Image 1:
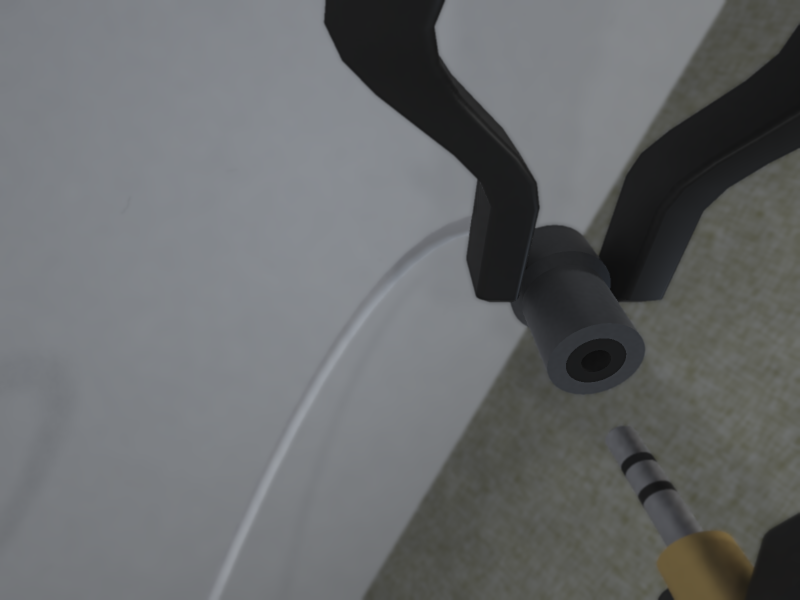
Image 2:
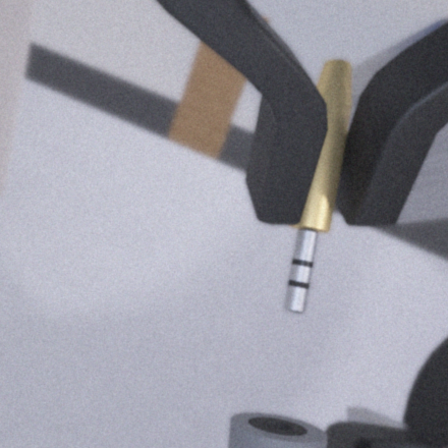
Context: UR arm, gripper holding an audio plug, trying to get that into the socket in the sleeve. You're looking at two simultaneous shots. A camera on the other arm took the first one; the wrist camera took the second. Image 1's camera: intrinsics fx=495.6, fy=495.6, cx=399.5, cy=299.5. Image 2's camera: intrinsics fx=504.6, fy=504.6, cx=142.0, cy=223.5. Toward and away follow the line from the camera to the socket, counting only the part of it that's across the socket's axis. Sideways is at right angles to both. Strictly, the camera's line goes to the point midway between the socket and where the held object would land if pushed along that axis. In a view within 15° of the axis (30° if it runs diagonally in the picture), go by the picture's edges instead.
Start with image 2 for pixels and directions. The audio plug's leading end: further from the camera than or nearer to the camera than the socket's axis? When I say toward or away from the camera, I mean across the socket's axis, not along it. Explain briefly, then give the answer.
Image 2: tip at (293,312), socket at (277,426)
Image 1: tip at (618,433), socket at (595,361)
Let g be the gap along the axis, d the offset away from image 2's camera, and s the offset to the right in image 2
s ≈ 1.2 mm
In image 2 it looks 17.7 mm out along the axis: 0.97 g + 0.25 d = 17.7
In image 1 it looks 8.0 mm out along the axis: 0.75 g - 0.61 d - 0.25 s = 8.0
Solving: g = 16.5 mm, d = 6.7 mm
Answer: further
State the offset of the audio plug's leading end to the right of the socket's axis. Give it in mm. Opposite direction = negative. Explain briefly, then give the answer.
Tip at (293,312), socket at (277,426)
Gap along the axis ≈ 16.6 mm
Pushed straight in, it lands at (286,416)
Its miss has a component of 7.9 px to the right
Scale that way ≈ 6.79 px/mm
Offset = 7.9 / 6.79 = 1.2 mm
Answer: +1.2
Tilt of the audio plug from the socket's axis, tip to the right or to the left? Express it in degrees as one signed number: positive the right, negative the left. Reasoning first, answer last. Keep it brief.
Tip at (293,312)
30 mm back along its center line: (325,135)
If it were straight, that would be at (306,134)
The difference has a component of 18.4 px to the right
At about 6.26 px/mm, that's 18.4 / 6.26 = 2.9 mm
Its rear end leans asin(2.9 / 30) = 6° that way, so its tip points to the left
Answer: -6
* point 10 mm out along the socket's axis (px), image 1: (624,415)
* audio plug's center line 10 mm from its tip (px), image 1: (669,513)
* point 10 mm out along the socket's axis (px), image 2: (282,357)
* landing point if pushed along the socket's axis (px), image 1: (570,336)
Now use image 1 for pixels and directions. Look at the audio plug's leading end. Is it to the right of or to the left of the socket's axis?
left
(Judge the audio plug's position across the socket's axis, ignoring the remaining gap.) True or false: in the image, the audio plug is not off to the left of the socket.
False
